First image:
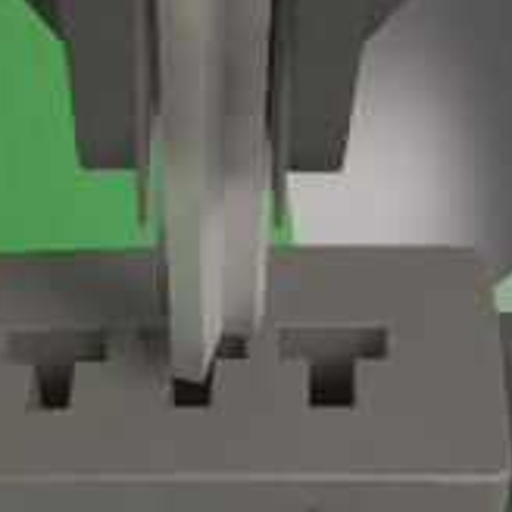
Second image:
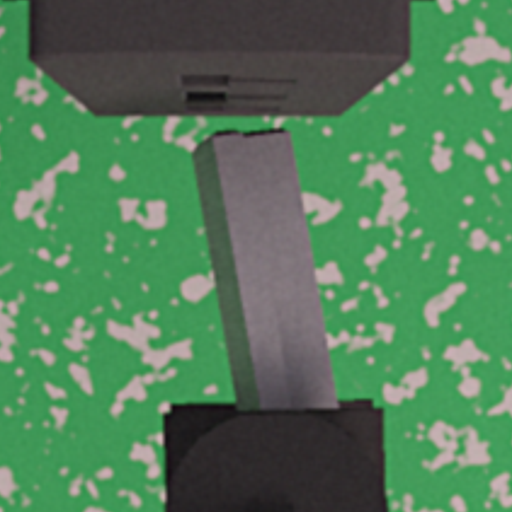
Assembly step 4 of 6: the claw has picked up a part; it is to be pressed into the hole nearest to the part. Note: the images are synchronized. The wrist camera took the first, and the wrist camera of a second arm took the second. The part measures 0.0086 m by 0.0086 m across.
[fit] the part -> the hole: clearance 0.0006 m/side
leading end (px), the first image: [202, 343]
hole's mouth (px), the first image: [190, 364]
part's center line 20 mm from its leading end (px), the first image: [201, 203]
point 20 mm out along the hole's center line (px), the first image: [172, 198]
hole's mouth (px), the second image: [234, 97]
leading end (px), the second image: [242, 133]
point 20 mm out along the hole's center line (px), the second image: [234, 300]
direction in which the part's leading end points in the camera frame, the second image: [-0.17, -0.98, -0.13]
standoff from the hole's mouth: 3.6 mm
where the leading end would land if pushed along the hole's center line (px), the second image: [242, 95]
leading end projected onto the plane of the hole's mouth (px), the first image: [204, 371]
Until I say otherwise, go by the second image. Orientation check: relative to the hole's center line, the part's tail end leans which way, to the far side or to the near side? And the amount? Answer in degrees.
4° to the near side
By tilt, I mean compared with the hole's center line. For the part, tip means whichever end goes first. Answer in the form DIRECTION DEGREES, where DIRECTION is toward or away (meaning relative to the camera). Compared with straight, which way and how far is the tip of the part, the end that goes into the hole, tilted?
away 4
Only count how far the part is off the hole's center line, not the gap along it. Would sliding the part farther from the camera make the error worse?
No
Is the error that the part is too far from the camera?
No
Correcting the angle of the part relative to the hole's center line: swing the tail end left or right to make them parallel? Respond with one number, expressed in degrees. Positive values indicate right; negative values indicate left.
-10
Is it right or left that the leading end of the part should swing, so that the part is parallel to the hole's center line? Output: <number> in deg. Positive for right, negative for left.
10
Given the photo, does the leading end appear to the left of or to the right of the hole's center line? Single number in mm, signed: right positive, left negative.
0.8
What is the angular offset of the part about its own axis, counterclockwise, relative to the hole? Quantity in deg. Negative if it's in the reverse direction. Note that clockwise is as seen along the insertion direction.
-15
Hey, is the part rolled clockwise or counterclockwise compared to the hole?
clockwise
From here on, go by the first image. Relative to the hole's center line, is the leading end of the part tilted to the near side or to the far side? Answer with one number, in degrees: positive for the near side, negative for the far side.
-10
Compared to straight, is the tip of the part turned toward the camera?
No
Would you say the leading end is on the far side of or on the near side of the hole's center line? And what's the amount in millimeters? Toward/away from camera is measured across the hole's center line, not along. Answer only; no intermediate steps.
1.0 mm to the near side
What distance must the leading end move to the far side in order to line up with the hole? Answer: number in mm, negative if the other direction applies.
1.0
